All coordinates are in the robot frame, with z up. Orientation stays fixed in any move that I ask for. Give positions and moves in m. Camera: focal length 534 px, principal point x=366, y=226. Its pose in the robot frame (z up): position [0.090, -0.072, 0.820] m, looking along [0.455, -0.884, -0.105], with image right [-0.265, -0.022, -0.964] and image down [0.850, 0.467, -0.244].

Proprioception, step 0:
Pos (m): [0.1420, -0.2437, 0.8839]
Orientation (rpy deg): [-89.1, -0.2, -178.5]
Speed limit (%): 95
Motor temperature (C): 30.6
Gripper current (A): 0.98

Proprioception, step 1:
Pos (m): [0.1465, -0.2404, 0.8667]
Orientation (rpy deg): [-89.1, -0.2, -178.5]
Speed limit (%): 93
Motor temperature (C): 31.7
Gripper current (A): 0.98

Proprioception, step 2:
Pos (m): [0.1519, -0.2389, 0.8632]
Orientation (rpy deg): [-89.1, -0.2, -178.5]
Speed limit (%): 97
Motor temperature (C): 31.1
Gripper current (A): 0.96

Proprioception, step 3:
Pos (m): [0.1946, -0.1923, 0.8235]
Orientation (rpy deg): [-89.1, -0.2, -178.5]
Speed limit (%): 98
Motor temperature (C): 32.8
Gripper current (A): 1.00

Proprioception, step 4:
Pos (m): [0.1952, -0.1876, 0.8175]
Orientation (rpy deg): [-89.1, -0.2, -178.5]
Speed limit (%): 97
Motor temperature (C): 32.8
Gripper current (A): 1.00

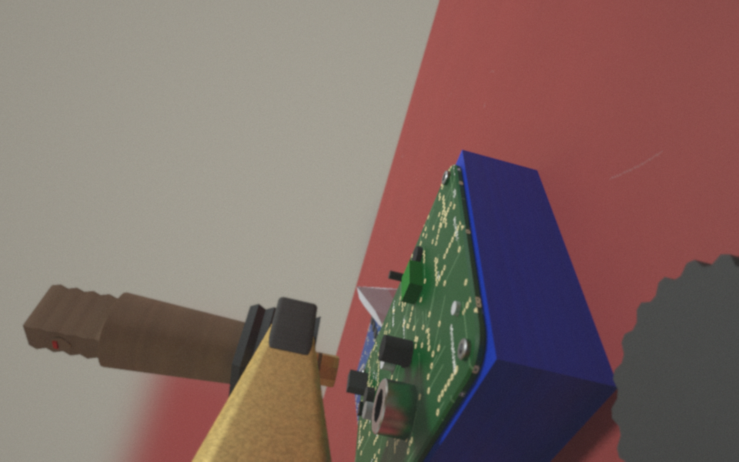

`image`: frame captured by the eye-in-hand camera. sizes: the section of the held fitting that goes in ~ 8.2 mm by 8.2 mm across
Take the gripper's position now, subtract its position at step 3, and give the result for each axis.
[0.0006, 0.0047, -0.0060]

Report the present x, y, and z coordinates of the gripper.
[0.1952, -0.1876, 0.8175]

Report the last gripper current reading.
1.00 A
